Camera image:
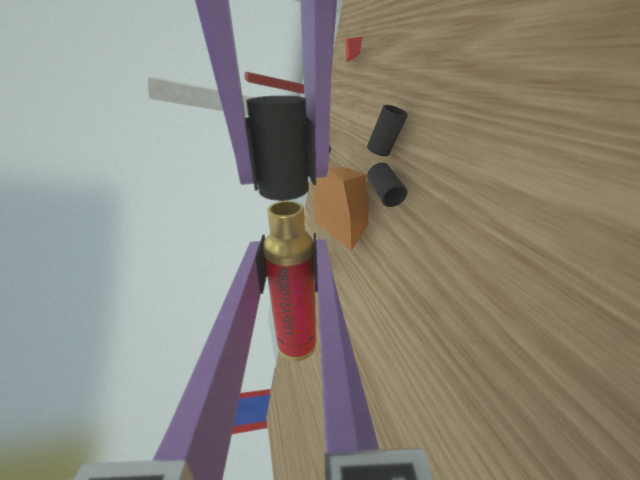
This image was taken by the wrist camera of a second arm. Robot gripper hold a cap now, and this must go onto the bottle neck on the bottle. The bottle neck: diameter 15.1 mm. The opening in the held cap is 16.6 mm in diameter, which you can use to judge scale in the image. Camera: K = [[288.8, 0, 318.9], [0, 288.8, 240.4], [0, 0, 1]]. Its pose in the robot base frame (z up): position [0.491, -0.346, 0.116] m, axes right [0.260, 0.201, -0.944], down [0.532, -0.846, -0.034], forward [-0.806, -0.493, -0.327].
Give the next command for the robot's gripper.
Shift the cap 2.4 mm to the far side. Then guide it straight on.
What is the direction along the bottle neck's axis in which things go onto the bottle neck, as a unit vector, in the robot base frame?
[0.00, -0.98, -0.22]
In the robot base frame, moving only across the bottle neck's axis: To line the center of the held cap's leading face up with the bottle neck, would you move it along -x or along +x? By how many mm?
2.3 mm -x
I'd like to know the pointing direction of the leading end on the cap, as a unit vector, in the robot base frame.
[0.00, -0.98, -0.22]
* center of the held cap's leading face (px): (284, 190)
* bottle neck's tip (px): (285, 208)
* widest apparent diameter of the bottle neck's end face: 37 px
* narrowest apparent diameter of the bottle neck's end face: 17 px
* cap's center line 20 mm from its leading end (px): (279, 136)
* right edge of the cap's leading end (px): (308, 188)
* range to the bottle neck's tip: 12.0 cm
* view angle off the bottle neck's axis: 63°
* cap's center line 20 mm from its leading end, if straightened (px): (279, 136)
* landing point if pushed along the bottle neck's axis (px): (285, 211)
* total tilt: 0°
